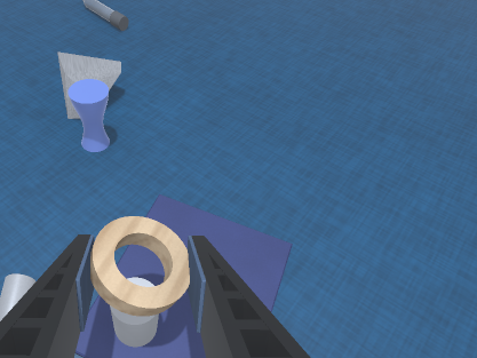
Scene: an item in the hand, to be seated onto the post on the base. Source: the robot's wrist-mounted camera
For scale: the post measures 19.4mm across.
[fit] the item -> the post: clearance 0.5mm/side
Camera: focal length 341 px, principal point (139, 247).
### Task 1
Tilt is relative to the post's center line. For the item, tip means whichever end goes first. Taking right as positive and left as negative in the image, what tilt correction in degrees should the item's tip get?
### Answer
17°

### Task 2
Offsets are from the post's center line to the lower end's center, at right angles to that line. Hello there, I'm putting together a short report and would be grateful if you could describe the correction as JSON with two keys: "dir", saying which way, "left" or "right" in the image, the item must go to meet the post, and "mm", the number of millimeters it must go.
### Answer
{"dir": "left", "mm": 1.1}

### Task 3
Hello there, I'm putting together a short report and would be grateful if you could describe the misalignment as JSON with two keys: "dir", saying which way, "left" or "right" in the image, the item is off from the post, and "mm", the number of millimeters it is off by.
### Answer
{"dir": "right", "mm": 1.1}

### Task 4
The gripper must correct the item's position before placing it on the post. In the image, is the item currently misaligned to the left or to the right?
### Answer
To the right

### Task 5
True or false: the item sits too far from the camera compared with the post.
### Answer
True
